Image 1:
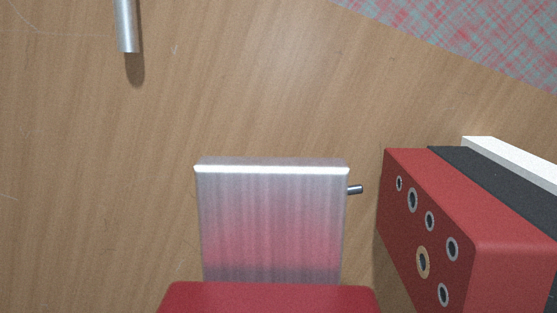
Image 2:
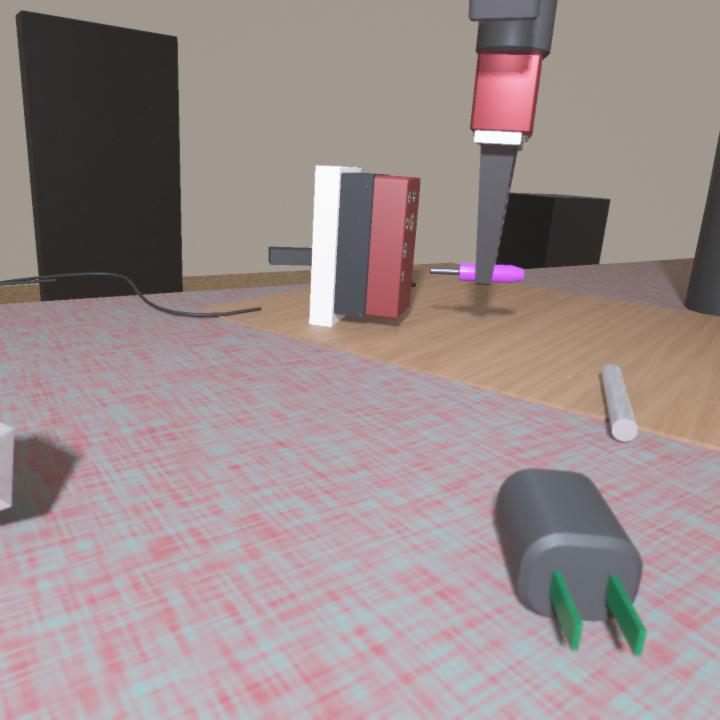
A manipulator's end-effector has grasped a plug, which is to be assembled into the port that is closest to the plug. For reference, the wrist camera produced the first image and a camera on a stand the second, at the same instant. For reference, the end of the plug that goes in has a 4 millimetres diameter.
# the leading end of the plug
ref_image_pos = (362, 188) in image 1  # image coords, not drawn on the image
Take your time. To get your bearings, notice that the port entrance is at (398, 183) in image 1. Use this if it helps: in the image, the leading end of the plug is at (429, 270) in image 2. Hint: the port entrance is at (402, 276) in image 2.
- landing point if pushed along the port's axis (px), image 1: (402, 189)
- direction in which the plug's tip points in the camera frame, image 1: [0.99, -0.15, -0.05]
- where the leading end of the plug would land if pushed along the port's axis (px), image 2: (403, 267)
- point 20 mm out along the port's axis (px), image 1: (351, 182)
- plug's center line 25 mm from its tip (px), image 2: (470, 272)
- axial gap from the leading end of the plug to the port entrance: 16 mm
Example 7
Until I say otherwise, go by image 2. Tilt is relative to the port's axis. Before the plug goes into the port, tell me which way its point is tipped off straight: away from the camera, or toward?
Toward
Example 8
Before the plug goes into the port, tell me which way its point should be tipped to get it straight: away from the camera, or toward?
Away
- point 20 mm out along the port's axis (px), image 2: (434, 279)
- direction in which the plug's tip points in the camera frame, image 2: [-0.99, -0.06, 0.09]
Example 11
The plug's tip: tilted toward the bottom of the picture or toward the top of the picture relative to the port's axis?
down
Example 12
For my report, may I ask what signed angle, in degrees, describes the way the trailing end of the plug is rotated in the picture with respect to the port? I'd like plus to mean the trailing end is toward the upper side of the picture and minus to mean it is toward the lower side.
+3°
